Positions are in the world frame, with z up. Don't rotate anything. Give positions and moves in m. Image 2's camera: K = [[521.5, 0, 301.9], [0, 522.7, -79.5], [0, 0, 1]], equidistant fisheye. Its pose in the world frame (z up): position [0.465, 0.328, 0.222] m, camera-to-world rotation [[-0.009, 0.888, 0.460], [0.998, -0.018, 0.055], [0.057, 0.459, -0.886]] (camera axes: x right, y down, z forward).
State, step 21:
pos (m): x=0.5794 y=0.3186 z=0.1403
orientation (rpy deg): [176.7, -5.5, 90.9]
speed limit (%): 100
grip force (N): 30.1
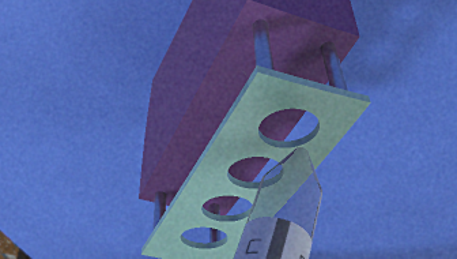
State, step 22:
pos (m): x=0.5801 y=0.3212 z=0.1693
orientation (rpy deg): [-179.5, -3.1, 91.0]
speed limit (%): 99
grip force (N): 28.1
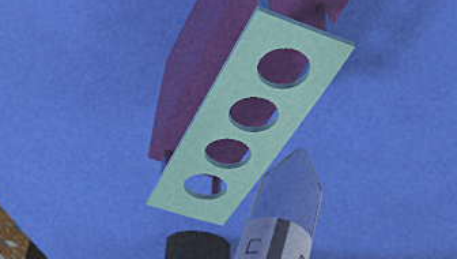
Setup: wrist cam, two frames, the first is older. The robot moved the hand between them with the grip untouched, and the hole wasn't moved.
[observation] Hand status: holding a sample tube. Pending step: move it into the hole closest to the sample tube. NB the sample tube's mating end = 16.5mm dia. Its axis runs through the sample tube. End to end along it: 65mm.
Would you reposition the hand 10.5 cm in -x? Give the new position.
x=0.4751 y=0.3212 z=0.1693
